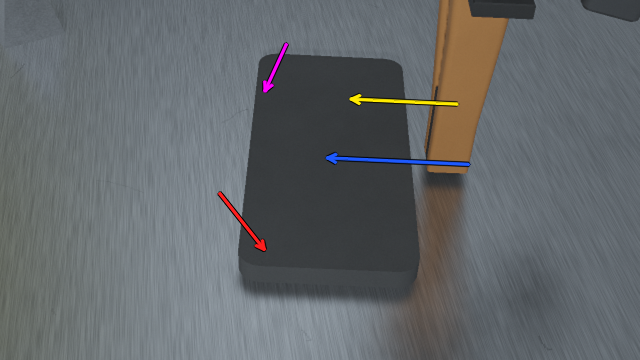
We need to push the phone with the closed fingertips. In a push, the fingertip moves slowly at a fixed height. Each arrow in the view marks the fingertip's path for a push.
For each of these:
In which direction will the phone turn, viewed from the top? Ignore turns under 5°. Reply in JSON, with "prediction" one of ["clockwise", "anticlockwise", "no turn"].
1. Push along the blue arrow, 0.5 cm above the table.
{"prediction": "no turn"}
